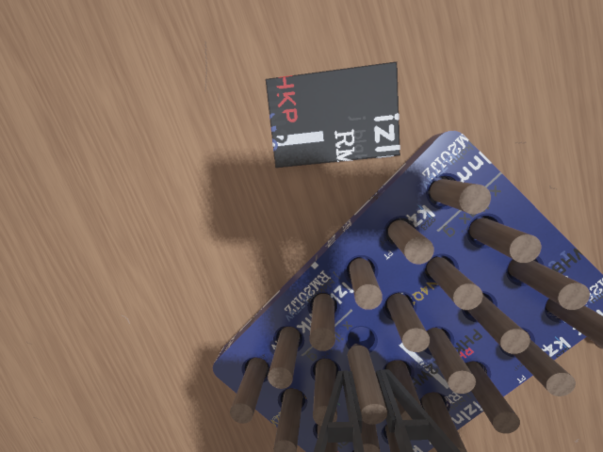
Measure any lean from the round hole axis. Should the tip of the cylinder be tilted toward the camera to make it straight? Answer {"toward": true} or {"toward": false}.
{"toward": false}

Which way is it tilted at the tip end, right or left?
left

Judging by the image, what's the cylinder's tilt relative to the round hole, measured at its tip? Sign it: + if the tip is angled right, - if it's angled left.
-4.4°

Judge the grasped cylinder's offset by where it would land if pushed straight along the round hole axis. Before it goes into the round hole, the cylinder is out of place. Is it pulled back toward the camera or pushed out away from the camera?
Pushed out

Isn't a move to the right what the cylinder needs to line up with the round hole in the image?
Yes
